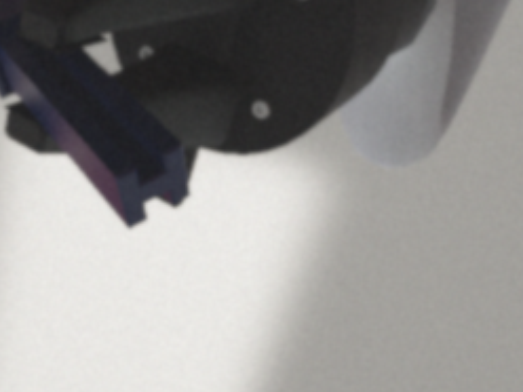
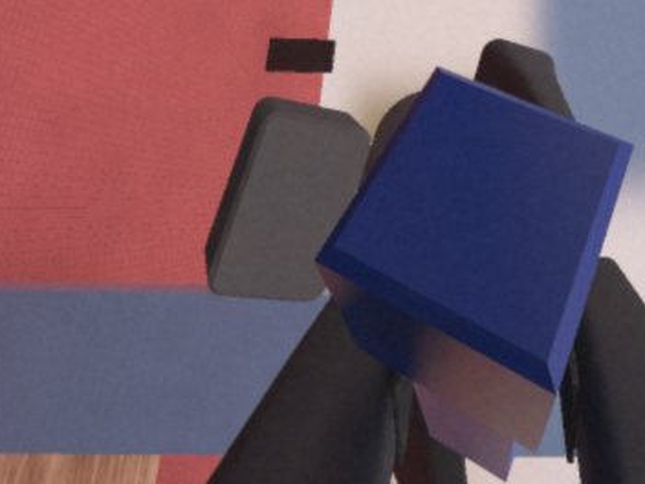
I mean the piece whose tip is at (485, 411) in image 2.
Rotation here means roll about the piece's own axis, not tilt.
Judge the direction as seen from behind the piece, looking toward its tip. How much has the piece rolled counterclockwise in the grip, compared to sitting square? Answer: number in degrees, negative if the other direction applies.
-25

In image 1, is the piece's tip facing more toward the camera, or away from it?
toward

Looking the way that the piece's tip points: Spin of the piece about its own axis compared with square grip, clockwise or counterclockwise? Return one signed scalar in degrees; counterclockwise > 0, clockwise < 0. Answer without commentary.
-25

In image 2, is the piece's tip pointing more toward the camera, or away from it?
away

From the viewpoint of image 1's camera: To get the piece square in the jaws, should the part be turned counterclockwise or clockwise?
clockwise
